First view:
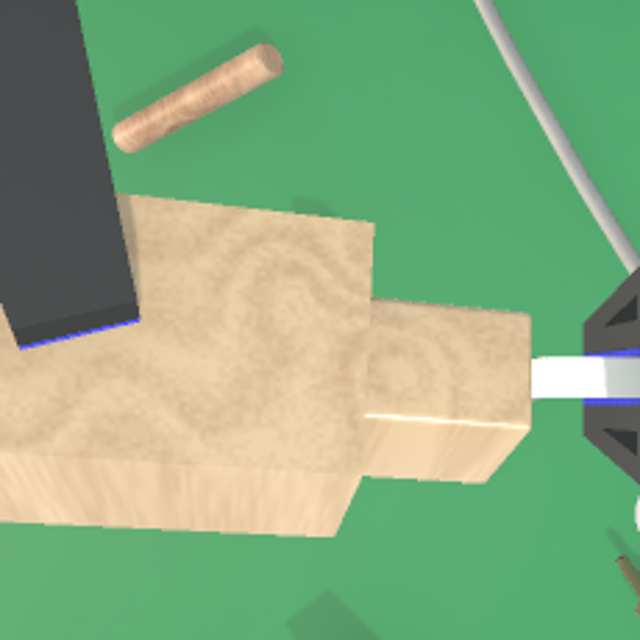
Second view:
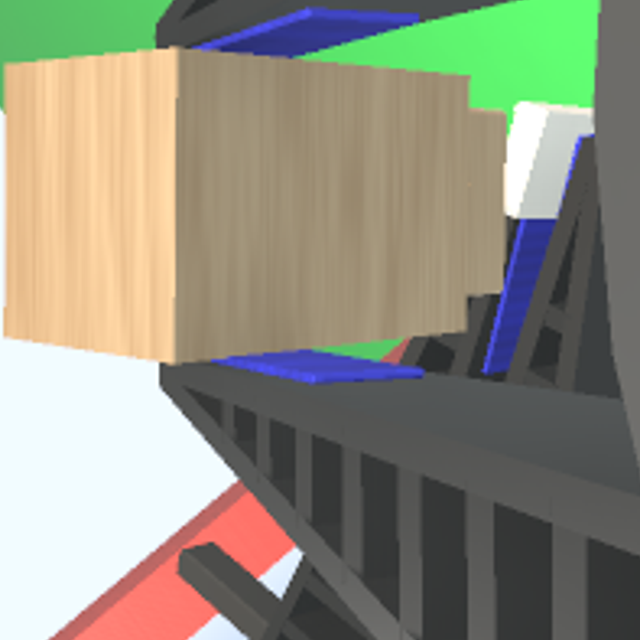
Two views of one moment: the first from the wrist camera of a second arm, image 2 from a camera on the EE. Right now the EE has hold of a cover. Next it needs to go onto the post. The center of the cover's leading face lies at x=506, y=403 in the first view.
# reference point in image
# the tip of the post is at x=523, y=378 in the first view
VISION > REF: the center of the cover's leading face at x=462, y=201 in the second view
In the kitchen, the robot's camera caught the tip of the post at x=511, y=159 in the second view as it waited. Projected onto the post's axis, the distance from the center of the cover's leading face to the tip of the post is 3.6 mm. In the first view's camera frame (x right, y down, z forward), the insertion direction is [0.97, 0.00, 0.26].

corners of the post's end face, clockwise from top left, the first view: x=510, y=362, x=537, y=358, x=537, y=395, x=510, y=396
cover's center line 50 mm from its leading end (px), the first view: x=42, y=366
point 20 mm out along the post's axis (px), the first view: x=357, y=377
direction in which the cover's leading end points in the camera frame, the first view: [0.96, 0.08, 0.25]
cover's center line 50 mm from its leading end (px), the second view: x=181, y=203
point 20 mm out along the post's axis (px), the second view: x=406, y=152
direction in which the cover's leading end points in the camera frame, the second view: [0.75, -0.02, 0.67]
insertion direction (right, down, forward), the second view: [0.79, 0.01, 0.61]
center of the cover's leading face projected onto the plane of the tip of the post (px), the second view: x=479, y=201
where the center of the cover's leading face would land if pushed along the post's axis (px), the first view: x=536, y=403
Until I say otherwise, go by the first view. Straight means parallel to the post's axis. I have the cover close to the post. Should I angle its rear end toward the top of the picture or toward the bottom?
Bottom
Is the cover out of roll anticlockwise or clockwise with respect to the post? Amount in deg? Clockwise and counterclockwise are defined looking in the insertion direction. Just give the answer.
anticlockwise, 18°
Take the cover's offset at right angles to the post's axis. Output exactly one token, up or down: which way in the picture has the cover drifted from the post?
down
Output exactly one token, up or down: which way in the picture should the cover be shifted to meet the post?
up
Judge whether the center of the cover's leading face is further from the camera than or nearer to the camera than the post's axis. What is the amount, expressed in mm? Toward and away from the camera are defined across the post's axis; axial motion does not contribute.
nearer, 6.9 mm
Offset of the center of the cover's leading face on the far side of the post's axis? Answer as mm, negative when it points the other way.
-6.9
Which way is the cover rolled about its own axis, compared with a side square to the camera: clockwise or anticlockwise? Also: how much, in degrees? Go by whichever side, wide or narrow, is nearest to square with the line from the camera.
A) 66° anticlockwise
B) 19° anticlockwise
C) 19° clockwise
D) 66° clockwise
B
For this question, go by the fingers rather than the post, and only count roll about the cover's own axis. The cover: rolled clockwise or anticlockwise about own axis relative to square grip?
clockwise
